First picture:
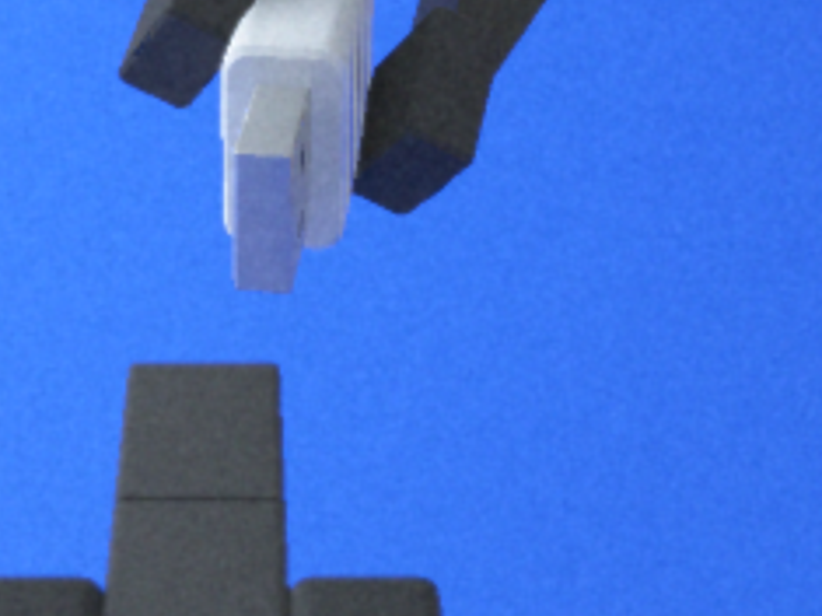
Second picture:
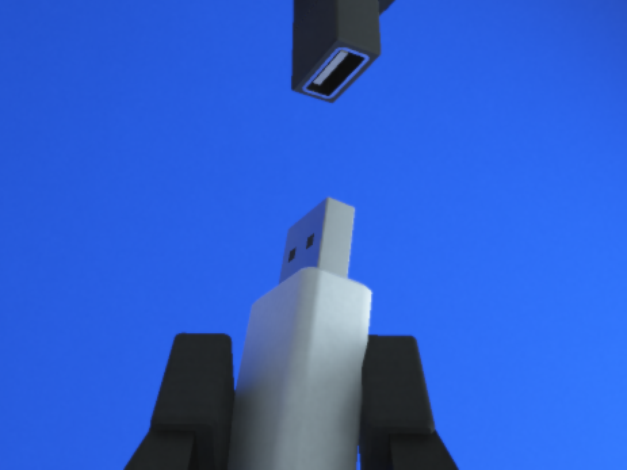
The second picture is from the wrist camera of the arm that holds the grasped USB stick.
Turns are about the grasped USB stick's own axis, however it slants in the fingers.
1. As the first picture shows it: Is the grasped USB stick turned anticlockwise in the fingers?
Yes

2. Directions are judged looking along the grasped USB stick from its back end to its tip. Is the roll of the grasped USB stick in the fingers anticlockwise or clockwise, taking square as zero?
Clockwise
